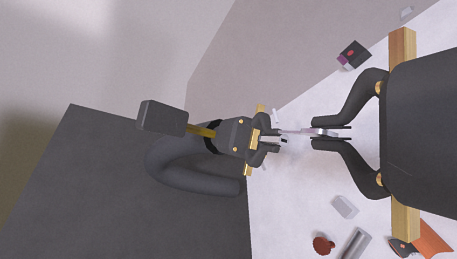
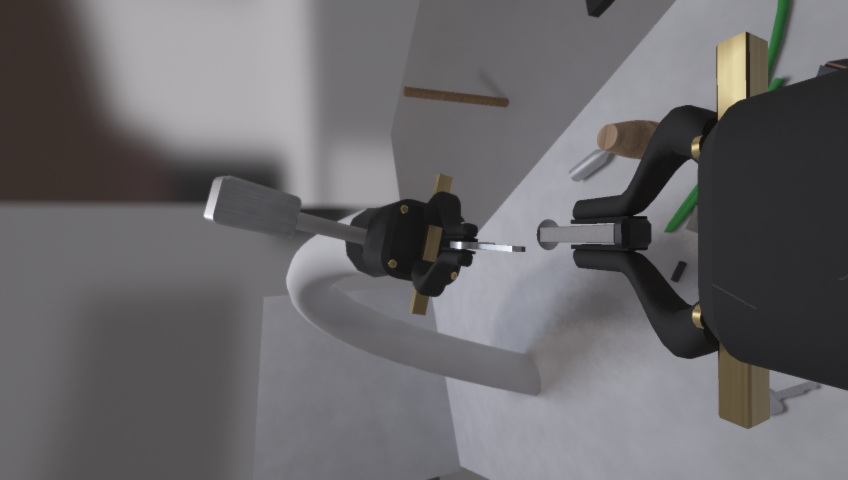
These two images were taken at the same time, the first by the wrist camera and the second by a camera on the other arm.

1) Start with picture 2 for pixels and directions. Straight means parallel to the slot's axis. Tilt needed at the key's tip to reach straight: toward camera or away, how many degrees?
Away, 2°
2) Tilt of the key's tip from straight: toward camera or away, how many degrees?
Toward, 2°
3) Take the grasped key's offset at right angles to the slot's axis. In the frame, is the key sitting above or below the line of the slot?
Below
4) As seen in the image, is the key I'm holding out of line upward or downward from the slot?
downward
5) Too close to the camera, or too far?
Too close.
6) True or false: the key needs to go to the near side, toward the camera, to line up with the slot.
False
